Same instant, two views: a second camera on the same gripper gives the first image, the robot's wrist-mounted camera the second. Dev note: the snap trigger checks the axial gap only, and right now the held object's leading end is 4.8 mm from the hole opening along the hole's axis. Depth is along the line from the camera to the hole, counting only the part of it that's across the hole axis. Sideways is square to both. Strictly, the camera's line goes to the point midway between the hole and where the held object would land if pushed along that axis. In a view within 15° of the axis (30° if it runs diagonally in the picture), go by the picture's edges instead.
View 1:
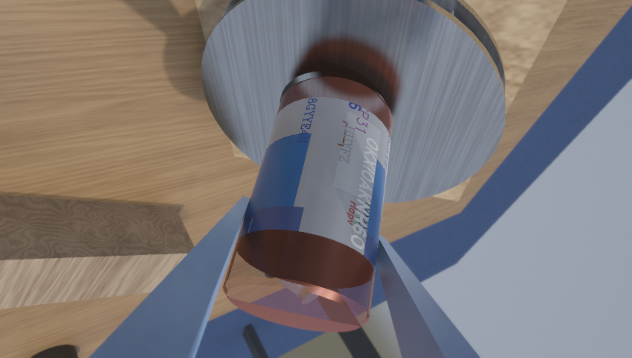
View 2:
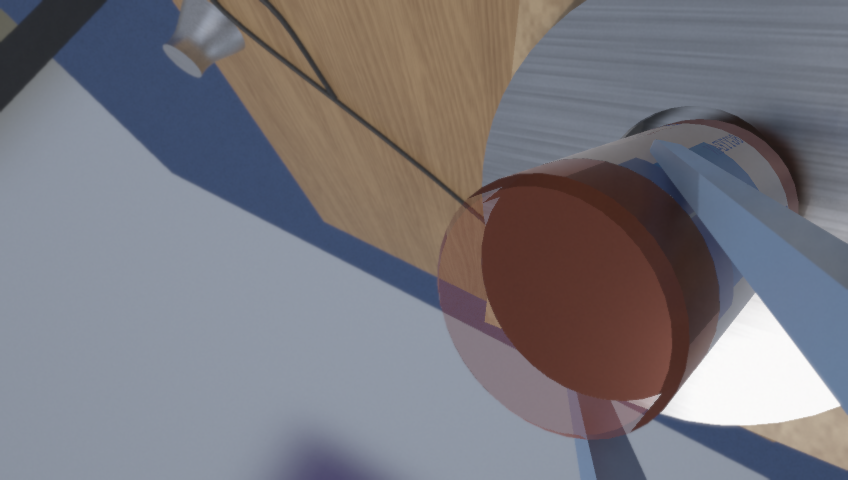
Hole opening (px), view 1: [334, 115]
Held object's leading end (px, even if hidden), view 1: [336, 116]
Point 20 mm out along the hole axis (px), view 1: [324, 147]
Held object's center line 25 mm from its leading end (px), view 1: [326, 159]
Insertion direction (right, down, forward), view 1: [0.24, -0.80, 0.54]
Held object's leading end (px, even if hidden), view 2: [696, 207]
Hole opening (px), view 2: [684, 195]
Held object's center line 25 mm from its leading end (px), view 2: [666, 228]
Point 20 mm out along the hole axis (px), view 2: [663, 207]
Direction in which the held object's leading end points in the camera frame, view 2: [0.66, -0.26, 0.71]
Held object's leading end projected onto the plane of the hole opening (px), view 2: [701, 204]
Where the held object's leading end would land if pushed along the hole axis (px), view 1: [338, 108]
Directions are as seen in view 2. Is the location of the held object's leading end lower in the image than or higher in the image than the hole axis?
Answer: Lower
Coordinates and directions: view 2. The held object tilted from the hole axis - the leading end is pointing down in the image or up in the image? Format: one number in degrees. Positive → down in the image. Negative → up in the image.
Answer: -1
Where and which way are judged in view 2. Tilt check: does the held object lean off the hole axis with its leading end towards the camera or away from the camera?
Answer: Towards
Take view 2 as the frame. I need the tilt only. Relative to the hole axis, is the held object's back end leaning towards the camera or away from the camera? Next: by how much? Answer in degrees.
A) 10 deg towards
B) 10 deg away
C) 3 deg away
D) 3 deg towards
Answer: C
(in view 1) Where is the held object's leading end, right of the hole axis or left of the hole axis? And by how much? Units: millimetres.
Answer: 0.8 mm right
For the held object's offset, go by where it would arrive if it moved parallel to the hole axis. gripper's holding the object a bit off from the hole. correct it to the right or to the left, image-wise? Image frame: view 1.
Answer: to the left
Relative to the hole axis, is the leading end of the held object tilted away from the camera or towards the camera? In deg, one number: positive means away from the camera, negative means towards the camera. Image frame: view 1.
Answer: -1
